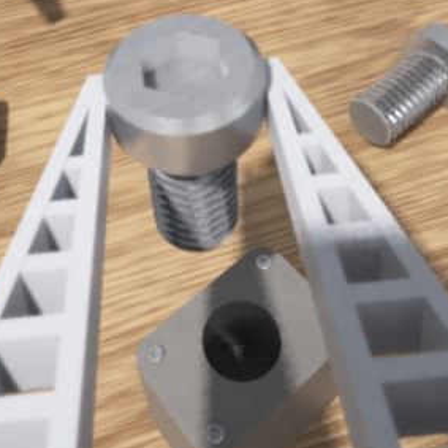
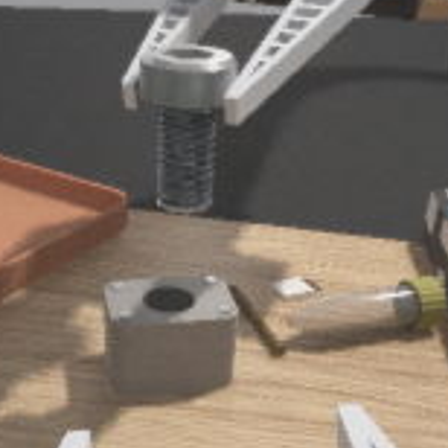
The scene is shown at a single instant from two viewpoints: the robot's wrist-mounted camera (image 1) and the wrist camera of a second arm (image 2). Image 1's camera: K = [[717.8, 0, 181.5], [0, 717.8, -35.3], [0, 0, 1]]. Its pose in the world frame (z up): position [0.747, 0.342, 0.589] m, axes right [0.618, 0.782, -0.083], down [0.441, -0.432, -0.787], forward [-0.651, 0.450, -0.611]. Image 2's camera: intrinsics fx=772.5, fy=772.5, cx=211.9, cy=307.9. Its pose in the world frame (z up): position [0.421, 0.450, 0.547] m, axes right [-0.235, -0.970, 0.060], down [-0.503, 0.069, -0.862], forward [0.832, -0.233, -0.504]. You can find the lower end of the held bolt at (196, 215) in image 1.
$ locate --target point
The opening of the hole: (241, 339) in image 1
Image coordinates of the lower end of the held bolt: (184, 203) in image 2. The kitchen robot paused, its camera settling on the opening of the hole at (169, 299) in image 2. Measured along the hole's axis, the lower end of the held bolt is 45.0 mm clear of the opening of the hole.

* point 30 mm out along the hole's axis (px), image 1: (237, 279)
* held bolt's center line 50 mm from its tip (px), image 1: (182, 64)
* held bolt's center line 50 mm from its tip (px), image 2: (188, 55)
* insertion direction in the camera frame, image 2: [-0.06, 0.86, 0.50]
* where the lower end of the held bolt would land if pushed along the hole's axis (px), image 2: (179, 313)
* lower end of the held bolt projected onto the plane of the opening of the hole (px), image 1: (208, 311)
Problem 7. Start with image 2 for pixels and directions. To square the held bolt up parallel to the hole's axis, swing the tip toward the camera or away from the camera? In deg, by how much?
away, 1°
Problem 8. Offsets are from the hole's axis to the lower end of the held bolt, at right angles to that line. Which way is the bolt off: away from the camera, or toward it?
toward
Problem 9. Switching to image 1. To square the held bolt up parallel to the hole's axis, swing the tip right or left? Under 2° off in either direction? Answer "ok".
ok
